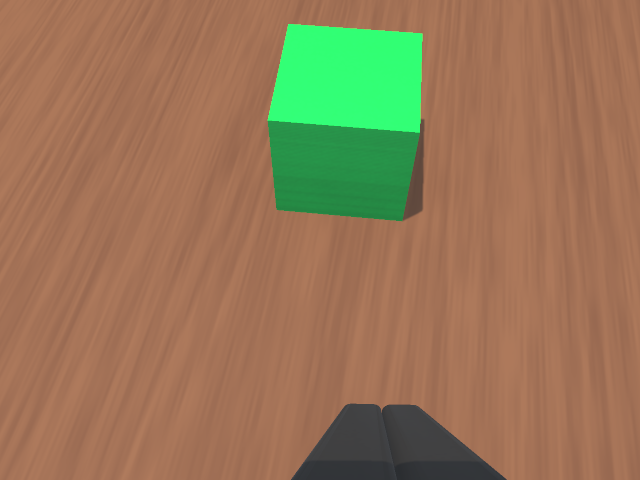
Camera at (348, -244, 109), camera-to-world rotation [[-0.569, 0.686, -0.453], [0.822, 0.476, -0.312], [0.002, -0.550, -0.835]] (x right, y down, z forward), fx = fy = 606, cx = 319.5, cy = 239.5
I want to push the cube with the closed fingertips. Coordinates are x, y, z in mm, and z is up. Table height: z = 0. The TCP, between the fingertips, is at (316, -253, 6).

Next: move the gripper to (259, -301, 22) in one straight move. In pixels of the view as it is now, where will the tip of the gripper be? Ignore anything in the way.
(336, 50)

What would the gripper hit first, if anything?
The cube
